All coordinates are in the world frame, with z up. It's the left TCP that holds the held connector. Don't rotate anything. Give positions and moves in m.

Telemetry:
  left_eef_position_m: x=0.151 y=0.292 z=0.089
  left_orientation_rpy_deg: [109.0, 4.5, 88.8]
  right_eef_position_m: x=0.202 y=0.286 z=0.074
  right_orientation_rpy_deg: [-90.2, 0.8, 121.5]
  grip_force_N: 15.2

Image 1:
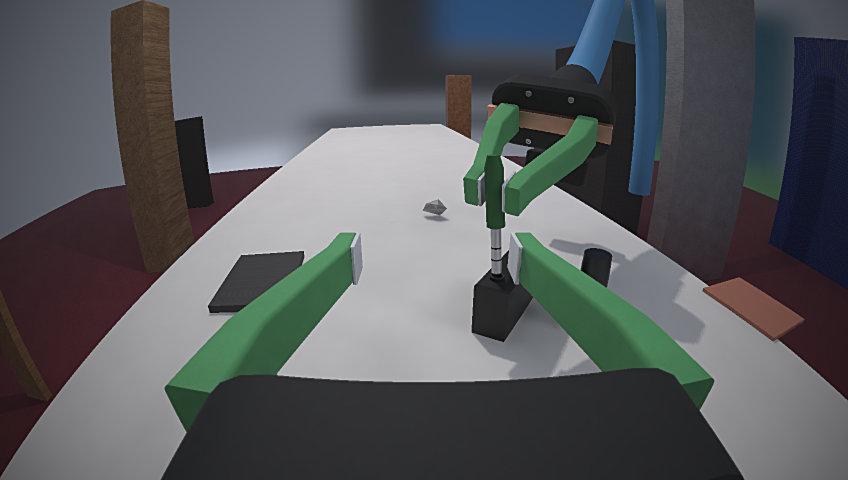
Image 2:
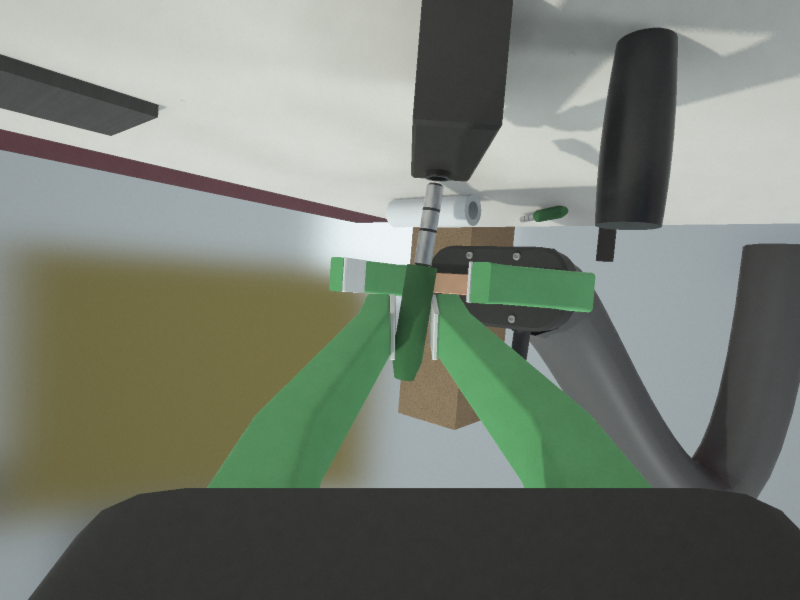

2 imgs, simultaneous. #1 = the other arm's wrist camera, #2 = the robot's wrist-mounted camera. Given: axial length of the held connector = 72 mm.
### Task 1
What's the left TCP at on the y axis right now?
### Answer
0.292 m
